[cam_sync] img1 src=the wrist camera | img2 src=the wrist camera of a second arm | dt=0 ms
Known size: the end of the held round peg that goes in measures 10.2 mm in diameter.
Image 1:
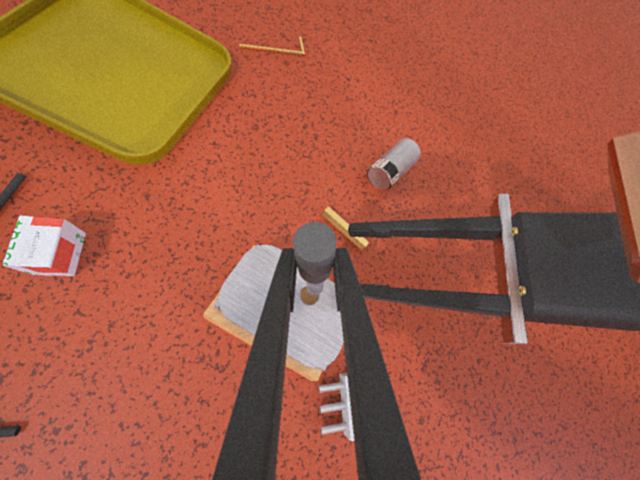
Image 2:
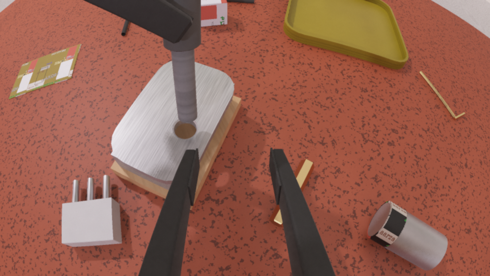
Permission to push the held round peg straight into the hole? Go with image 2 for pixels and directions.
Not yet. Tilt the held round peg's tail end 17° nearer to the camera, pivoting on its tip. Move the held round peg 2.2 mm to the left. Then guide it straight in.
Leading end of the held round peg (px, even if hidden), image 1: (315, 287)
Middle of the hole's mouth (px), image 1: (310, 294)
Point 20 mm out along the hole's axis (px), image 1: (319, 287)
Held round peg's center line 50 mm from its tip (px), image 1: (314, 261)
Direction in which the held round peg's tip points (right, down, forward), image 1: [-0.04, 0.40, 0.92]
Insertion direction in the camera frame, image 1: [-0.33, 0.39, 0.86]
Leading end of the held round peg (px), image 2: (187, 117)
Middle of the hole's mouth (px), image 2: (185, 128)
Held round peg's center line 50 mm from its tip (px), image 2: (181, 24)
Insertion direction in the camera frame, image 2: [-0.13, 0.48, 0.87]
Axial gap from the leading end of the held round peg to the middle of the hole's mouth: 10.6 mm
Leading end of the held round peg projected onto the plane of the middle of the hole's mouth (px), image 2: (189, 127)
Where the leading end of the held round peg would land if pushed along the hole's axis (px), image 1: (310, 291)
